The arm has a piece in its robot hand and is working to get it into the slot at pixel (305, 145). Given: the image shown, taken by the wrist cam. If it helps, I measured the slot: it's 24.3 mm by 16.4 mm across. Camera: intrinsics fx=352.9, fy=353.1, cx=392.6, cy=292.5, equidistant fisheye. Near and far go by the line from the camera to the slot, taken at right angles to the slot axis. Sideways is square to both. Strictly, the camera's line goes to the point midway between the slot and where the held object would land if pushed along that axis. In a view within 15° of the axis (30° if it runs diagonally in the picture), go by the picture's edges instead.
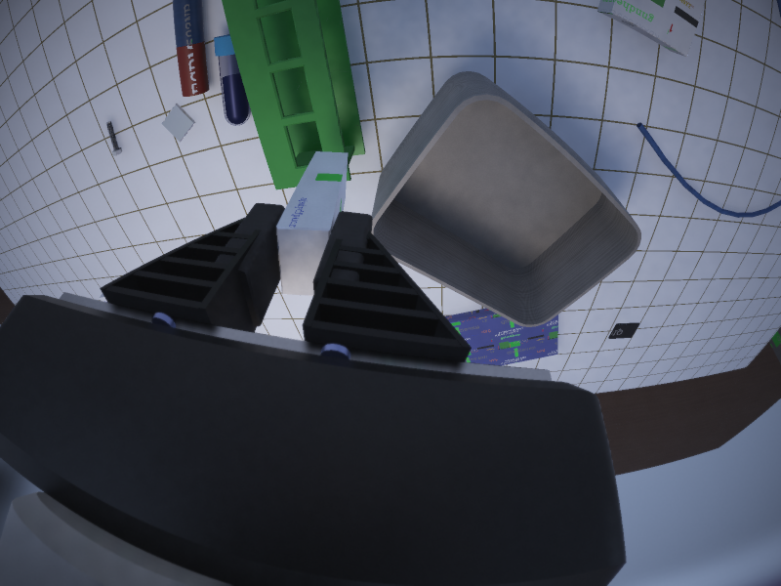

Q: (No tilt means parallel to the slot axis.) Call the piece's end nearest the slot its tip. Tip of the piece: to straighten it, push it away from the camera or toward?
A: Toward
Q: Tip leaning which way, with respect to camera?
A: Away from the camera.
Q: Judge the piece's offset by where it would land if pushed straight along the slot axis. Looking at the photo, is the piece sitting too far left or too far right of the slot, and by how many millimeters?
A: Too far right, 18 mm
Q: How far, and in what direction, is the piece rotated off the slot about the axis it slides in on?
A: 13 degrees clockwise
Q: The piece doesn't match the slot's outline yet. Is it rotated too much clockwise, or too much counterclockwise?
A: It's rotated too much clockwise.
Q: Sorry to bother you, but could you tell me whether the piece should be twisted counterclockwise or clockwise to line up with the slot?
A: Counterclockwise
